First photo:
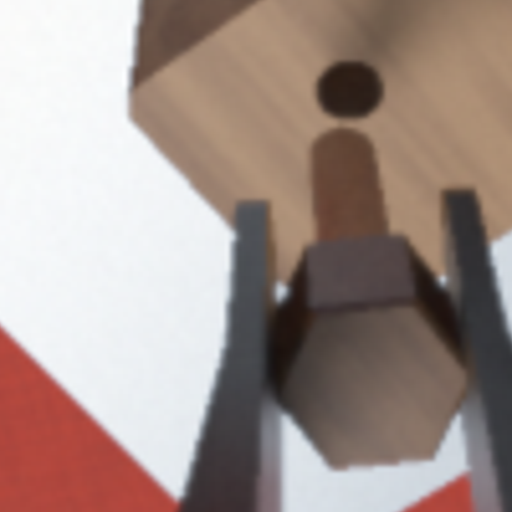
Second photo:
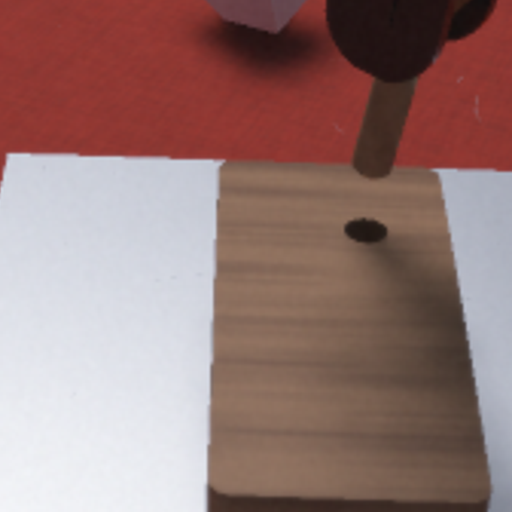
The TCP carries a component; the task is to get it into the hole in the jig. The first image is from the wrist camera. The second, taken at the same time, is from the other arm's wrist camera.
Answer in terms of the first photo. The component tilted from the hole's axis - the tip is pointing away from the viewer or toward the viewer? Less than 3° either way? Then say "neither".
away

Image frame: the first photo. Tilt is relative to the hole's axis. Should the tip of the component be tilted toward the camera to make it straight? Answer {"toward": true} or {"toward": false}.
{"toward": true}

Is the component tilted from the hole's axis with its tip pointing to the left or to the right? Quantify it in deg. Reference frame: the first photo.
left, 1.2°

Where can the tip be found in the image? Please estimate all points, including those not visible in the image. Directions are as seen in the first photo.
[342, 155]

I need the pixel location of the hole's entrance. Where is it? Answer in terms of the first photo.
[349, 91]

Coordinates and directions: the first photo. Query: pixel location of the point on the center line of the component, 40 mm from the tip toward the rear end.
[372, 381]

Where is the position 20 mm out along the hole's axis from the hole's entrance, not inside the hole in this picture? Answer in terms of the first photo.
[361, 215]

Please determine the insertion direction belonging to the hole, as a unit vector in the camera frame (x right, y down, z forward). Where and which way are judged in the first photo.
[0.02, -0.37, 0.93]

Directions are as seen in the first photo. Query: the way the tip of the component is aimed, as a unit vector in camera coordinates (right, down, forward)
[0.02, -0.19, 0.98]

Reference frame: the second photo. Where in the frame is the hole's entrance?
[365, 230]

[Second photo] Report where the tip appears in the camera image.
[370, 168]

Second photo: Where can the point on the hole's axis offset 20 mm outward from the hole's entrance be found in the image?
[377, 108]

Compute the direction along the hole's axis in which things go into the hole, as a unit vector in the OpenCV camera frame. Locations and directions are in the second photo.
[0.02, 0.83, 0.56]

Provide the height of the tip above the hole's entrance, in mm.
9 mm

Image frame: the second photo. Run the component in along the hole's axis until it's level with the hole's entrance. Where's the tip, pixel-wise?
[364, 225]

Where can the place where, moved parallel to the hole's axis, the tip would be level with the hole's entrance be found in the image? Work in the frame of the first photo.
[337, 99]

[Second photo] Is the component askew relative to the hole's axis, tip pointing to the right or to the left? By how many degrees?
left, 8.8°
